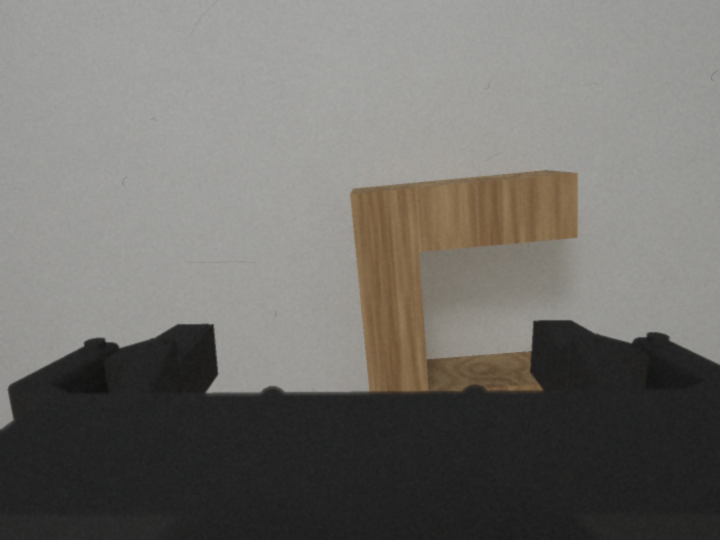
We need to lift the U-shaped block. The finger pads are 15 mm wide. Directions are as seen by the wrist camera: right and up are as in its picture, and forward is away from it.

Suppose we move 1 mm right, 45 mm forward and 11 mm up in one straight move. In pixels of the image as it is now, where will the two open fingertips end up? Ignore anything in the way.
[254, 300] and [490, 298]

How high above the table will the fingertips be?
21 mm

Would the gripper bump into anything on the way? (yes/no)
no

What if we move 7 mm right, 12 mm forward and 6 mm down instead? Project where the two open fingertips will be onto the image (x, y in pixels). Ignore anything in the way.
[249, 364] and [539, 361]

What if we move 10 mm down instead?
[216, 383] and [531, 381]
